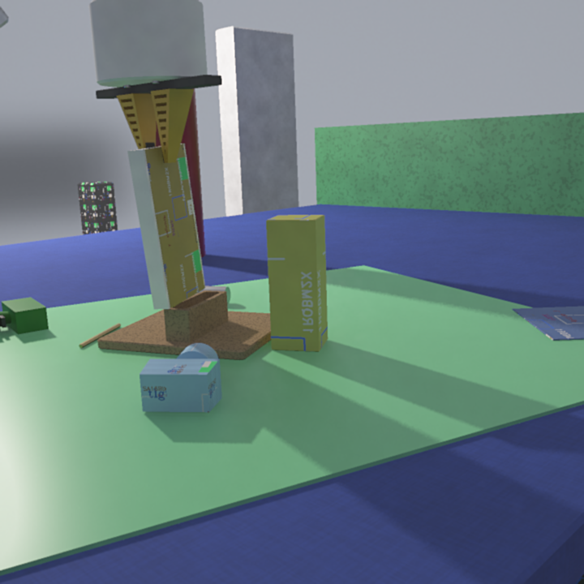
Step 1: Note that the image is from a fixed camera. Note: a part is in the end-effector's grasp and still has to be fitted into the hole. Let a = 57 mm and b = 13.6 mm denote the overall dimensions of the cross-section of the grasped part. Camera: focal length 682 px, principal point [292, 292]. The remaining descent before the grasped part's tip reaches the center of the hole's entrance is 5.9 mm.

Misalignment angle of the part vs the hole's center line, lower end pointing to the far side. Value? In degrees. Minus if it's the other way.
+1
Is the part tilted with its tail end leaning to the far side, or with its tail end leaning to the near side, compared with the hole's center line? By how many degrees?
near side, 1 deg
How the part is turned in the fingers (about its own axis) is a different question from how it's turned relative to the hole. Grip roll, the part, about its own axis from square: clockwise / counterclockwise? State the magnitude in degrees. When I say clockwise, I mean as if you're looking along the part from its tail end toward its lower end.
counterclockwise, 25 deg
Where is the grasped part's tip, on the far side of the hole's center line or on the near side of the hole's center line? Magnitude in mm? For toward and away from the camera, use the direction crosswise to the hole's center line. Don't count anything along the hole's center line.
Unclear from this view: somewhere between 21.0 mm to the near side and 6.0 mm to the near side. A closer look or another angle would help.
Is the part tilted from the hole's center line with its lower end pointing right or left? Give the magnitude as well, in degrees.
right, 5 deg
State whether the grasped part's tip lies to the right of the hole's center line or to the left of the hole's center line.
left
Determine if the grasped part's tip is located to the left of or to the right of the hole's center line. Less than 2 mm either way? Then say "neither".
left
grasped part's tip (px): [181, 297]
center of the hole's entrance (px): [196, 299]
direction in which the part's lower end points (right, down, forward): [0.11, 0.96, 0.24]
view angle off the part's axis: 77 deg
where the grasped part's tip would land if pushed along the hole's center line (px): [181, 305]
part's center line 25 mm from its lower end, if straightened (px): [178, 263]
